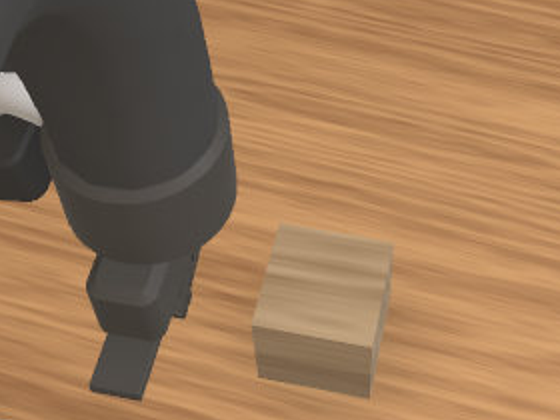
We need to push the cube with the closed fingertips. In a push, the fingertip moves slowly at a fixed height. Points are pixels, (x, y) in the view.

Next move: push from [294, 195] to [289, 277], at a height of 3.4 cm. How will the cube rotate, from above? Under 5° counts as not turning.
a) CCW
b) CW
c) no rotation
a
